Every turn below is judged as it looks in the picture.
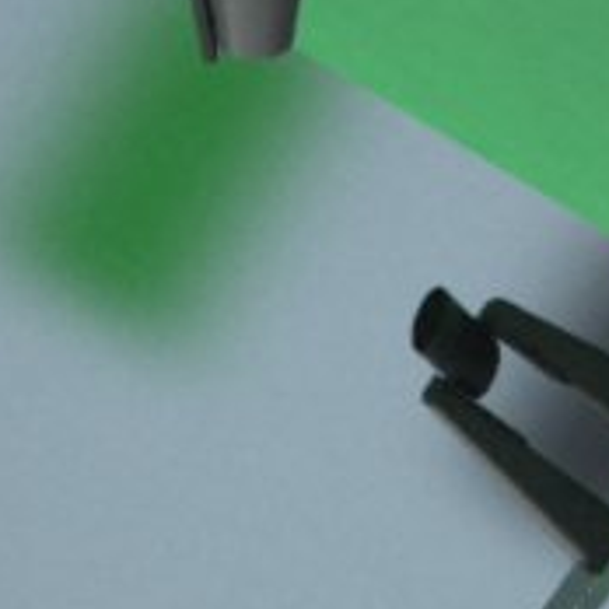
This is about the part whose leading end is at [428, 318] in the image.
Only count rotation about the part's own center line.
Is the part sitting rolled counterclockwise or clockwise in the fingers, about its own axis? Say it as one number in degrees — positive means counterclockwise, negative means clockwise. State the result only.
22
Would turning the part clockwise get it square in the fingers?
yes
